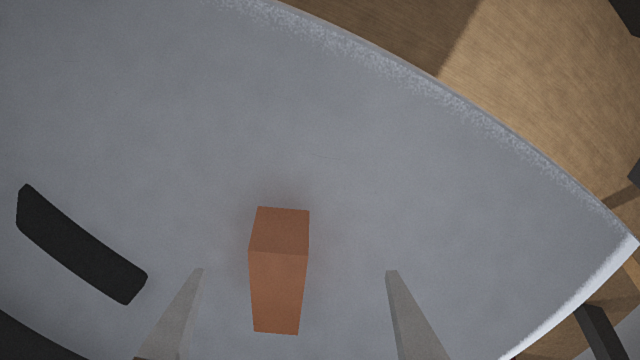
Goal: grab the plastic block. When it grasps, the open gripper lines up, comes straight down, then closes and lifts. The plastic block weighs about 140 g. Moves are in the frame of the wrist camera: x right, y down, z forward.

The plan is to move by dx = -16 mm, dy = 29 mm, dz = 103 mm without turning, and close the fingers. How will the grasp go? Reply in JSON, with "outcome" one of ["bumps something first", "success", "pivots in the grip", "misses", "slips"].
{"outcome": "success"}
